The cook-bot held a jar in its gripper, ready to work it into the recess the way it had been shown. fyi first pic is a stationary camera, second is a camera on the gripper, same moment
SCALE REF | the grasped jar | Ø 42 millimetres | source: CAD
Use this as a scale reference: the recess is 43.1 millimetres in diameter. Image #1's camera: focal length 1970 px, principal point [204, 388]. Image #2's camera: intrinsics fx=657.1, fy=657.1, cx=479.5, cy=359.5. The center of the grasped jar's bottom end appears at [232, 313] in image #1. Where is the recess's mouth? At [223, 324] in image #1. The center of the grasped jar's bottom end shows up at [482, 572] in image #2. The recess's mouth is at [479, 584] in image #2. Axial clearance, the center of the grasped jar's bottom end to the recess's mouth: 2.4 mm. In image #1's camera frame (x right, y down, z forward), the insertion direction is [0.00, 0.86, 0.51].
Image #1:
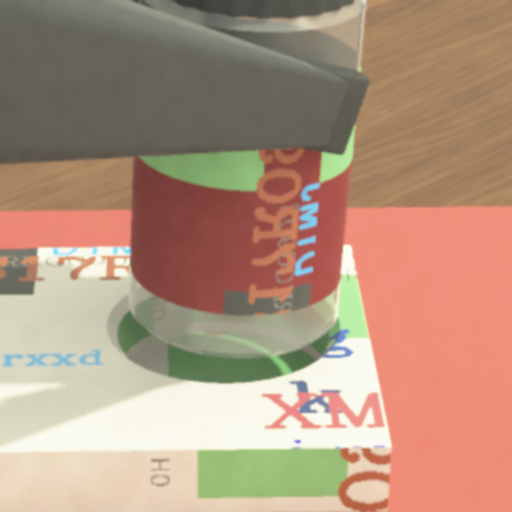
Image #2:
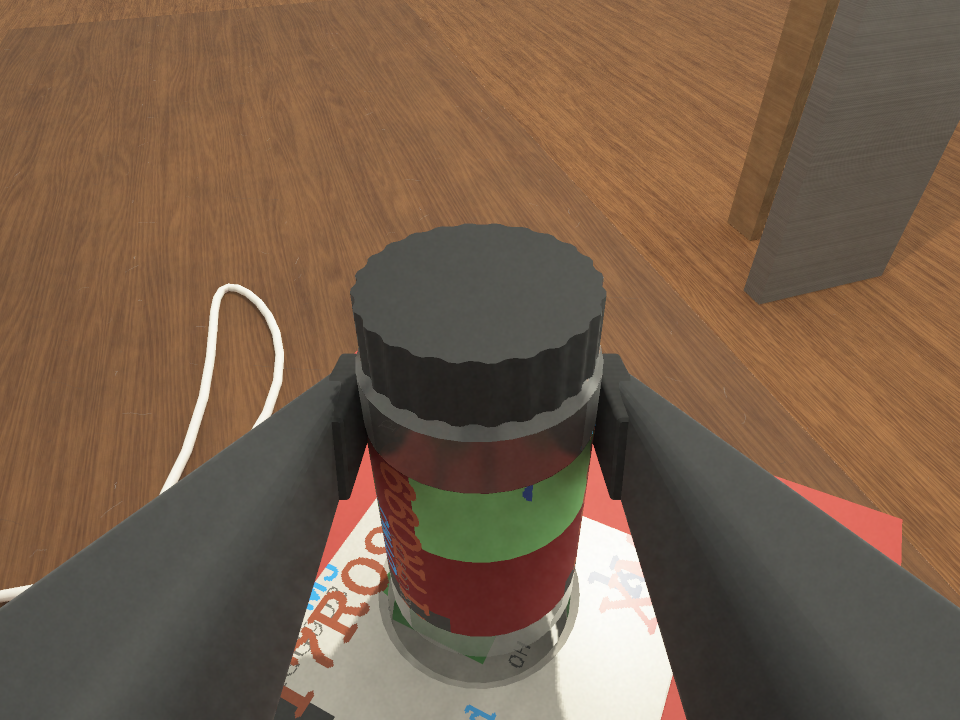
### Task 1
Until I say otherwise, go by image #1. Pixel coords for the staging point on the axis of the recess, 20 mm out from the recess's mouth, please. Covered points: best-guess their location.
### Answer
[224, 235]

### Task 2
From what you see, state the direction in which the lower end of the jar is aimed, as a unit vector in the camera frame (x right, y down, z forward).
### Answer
[-0.05, 0.87, 0.48]

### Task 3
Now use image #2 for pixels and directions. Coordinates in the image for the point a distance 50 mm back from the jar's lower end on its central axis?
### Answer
[480, 420]

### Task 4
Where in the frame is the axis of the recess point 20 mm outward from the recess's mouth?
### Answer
[478, 537]

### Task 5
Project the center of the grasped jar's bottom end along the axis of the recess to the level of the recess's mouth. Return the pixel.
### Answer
[482, 578]

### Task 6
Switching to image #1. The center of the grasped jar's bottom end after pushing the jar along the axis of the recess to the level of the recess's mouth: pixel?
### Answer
[232, 324]

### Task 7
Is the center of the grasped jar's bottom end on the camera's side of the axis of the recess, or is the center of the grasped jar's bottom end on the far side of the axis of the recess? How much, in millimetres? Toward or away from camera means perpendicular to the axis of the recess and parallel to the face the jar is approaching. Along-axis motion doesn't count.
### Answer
0 mm

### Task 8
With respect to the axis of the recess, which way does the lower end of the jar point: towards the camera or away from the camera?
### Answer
Towards

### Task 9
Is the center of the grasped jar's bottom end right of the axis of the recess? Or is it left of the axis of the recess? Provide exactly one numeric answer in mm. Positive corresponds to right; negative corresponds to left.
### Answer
2

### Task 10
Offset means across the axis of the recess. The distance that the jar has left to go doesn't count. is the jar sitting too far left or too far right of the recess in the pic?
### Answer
too far right

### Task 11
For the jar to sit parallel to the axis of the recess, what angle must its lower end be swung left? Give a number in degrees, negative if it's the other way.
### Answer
-2.7

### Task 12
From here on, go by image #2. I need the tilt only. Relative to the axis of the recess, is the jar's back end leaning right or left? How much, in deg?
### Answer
Left, 0.5°
